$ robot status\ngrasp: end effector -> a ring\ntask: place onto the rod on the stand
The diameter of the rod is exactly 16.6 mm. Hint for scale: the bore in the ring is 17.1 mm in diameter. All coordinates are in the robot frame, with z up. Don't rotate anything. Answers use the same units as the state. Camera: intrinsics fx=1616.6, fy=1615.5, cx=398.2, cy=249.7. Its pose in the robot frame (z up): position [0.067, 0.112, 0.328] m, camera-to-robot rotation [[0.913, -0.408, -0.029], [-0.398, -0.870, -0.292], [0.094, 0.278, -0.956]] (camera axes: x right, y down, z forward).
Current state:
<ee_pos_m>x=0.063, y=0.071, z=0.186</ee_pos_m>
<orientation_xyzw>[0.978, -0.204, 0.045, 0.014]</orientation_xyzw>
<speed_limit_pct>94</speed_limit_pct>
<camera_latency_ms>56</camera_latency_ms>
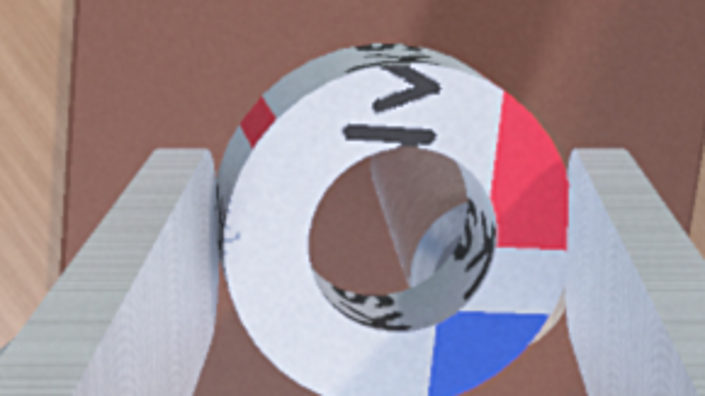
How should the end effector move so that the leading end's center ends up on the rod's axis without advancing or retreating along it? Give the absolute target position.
x=0.070, y=0.058, z=0.186
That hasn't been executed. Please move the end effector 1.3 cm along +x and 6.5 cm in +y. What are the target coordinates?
x=0.076, y=0.136, z=0.186
